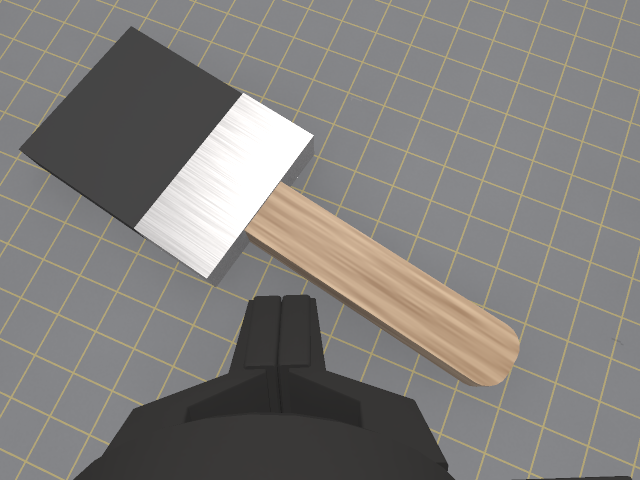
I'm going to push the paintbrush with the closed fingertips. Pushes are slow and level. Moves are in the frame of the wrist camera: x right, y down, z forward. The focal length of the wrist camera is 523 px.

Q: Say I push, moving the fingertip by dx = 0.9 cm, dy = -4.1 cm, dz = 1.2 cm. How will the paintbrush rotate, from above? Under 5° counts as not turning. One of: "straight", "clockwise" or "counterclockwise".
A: counterclockwise

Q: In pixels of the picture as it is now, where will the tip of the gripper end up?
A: (317, 181)

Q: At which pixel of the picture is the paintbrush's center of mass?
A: (239, 195)

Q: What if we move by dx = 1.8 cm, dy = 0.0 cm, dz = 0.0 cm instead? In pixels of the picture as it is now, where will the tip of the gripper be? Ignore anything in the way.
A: (348, 324)

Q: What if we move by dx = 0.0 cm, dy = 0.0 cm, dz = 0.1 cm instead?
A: (284, 324)
